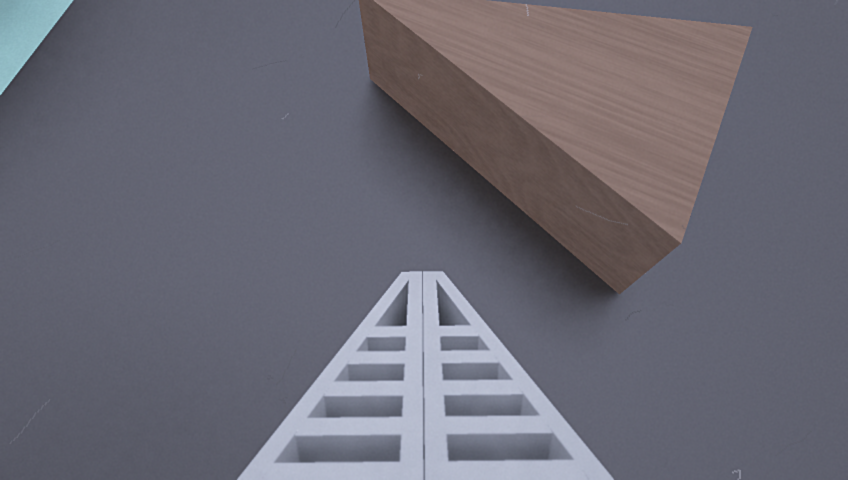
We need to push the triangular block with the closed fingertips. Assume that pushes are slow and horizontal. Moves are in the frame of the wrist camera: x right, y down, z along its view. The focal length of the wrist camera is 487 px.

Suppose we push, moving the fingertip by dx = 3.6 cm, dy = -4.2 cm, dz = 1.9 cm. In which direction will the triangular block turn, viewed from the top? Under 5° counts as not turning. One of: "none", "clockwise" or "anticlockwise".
none
